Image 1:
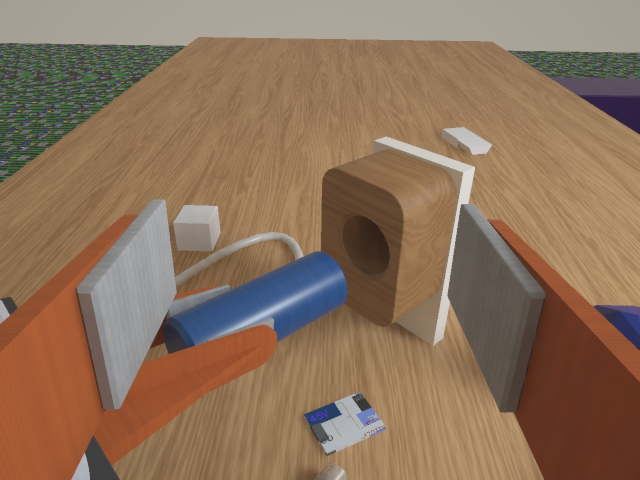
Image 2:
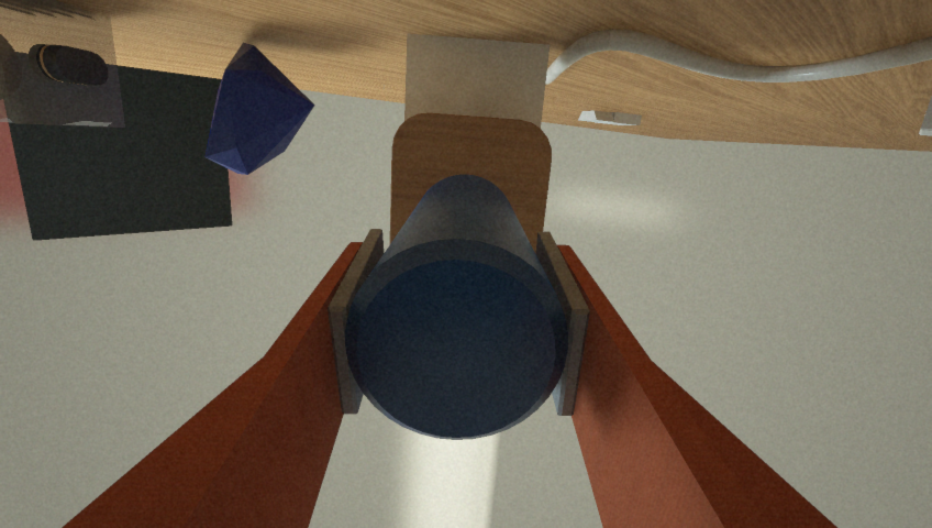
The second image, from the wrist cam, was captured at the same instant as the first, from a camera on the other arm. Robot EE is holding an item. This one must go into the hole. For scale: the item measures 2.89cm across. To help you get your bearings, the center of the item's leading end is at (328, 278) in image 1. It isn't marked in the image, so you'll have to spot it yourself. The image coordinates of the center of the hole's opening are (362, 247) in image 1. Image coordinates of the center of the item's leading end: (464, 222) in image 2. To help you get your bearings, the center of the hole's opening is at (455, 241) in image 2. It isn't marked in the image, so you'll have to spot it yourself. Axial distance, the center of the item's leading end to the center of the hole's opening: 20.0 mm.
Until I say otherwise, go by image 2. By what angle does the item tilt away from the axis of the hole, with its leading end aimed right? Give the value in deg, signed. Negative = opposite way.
0.7
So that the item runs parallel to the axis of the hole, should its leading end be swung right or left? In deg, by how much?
Left, 0.7 degrees
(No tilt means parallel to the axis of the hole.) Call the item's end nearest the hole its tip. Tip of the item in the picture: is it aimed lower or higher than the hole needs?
higher
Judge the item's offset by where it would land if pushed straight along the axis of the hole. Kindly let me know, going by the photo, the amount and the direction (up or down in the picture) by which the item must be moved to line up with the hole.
Down, 10 mm
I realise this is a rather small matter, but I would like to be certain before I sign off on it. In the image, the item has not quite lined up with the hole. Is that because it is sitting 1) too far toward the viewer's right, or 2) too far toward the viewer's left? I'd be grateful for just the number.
1
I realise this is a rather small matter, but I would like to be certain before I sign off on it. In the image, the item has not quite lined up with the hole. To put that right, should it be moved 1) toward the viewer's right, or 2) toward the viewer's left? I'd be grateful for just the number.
2
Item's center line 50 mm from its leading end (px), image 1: (241, 322)
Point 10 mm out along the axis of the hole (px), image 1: (348, 254)
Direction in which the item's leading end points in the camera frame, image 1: [0.73, -0.32, 0.60]
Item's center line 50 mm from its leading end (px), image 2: (460, 278)
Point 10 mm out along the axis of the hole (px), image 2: (454, 247)
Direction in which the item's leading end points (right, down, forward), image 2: [0.01, -0.30, 0.95]
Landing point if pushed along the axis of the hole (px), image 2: (464, 212)
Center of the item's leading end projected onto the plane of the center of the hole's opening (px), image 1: (357, 262)
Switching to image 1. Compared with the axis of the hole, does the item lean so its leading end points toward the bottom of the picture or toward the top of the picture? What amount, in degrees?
Down, 0.7 degrees
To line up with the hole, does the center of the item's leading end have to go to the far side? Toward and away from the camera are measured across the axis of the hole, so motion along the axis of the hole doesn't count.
No
